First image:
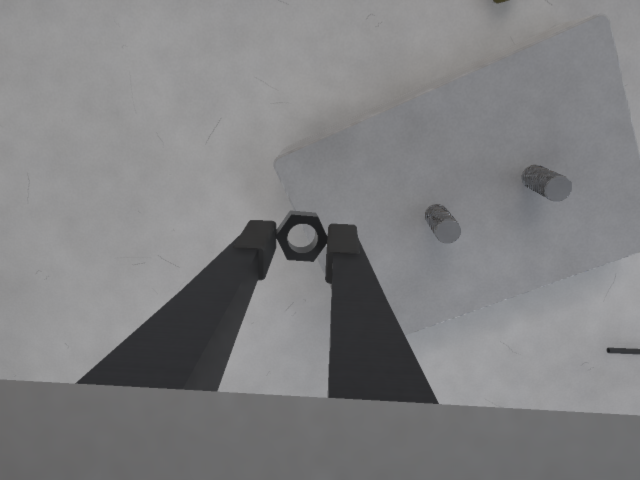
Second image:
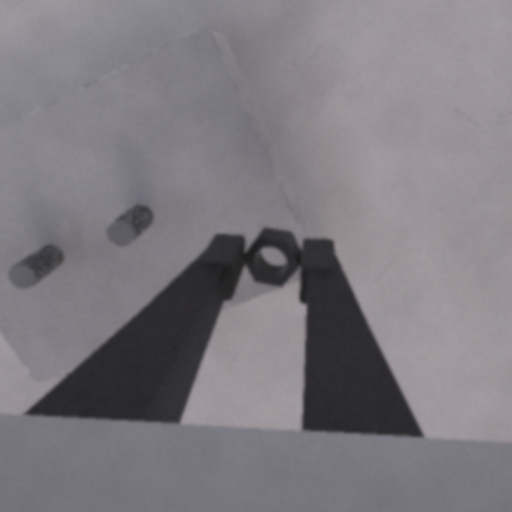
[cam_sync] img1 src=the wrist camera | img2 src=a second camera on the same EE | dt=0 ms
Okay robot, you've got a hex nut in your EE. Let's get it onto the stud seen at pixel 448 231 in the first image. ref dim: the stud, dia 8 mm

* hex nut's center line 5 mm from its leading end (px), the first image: x=302, y=237
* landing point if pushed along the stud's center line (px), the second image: x=278, y=241
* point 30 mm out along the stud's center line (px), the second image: x=71, y=273
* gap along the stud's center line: 8.0 mm
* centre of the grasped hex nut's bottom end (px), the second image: x=276, y=251
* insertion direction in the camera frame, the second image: [0.04, -0.33, 0.94]

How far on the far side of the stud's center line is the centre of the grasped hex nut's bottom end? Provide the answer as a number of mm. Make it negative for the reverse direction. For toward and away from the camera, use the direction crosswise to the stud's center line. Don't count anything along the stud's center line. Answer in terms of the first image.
-13.1

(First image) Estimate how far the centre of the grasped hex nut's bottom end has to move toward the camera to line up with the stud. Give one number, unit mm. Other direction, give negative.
-13.1
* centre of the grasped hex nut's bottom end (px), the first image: x=300, y=233

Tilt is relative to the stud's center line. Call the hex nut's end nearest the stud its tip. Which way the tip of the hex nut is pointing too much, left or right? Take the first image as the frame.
It points too much to the left.
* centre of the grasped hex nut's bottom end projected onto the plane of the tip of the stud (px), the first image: x=302, y=224
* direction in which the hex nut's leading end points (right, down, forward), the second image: [0.19, -0.42, 0.88]
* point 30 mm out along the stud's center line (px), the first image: x=476, y=271
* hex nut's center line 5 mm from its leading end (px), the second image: x=272, y=259
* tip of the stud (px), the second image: x=119, y=233

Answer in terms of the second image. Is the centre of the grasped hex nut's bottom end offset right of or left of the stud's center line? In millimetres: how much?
right, 44.1 mm

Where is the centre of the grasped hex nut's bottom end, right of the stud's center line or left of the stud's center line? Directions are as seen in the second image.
right
